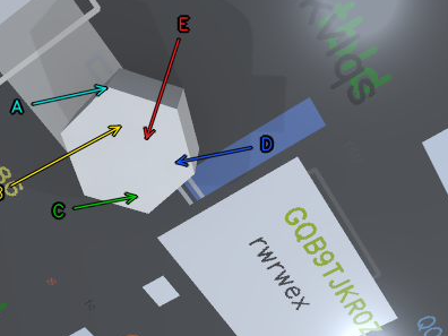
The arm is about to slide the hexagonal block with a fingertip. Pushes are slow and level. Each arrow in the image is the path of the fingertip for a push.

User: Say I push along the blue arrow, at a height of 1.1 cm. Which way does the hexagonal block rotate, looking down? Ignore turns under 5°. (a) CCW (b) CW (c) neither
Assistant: b
